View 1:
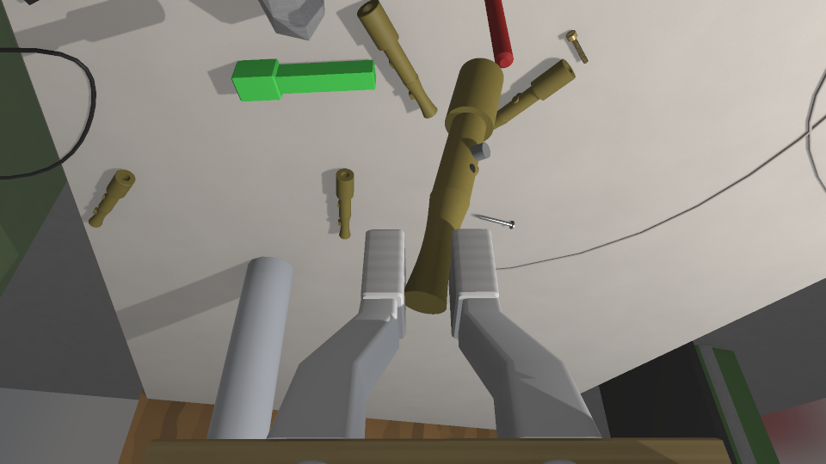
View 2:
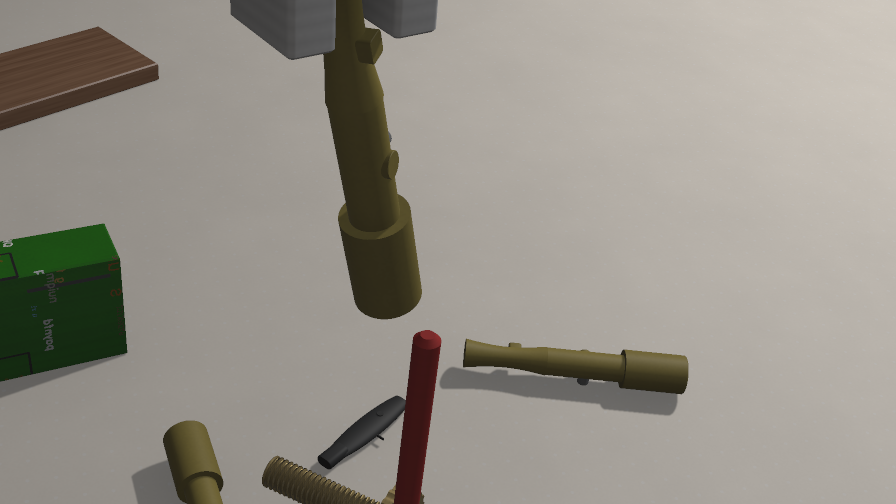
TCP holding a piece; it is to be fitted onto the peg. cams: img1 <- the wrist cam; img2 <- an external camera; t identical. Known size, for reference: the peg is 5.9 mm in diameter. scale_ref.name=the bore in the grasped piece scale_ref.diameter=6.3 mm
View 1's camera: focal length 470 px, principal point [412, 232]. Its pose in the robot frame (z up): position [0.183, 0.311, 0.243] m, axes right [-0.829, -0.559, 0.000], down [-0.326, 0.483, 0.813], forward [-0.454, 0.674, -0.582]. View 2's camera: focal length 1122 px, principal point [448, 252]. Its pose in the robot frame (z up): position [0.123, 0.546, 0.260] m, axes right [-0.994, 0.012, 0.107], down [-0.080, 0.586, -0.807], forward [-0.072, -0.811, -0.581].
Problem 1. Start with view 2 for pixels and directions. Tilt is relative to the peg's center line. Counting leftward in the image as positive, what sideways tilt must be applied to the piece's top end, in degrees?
-10°
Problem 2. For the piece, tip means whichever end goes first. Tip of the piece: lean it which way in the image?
Left
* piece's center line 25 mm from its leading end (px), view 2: [372, 200]
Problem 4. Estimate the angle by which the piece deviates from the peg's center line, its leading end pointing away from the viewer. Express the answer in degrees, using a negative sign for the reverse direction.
+9
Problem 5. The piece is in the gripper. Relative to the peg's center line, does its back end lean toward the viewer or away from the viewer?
toward
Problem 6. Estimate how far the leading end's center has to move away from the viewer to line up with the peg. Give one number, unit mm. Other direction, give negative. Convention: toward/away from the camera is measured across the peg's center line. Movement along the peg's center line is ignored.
+2.9
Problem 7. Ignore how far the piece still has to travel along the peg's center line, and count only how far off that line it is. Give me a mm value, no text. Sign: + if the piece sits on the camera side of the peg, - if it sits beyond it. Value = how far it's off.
2.9
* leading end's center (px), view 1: [481, 77]
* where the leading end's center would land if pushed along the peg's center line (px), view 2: [383, 339]
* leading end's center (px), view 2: [388, 294]
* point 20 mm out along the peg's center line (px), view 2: [437, 256]
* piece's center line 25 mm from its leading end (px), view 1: [466, 134]
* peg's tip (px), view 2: [427, 334]
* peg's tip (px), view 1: [504, 62]
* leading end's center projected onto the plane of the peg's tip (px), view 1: [478, 54]
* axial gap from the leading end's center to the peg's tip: 11.4 mm
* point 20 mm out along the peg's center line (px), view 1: [512, 103]
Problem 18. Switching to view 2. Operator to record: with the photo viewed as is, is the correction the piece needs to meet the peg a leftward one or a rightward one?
Rightward
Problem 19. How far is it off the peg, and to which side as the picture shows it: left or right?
8.8 mm to the left
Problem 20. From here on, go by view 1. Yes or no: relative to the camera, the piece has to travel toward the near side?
No
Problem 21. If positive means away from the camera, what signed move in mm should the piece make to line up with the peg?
+5.3 mm
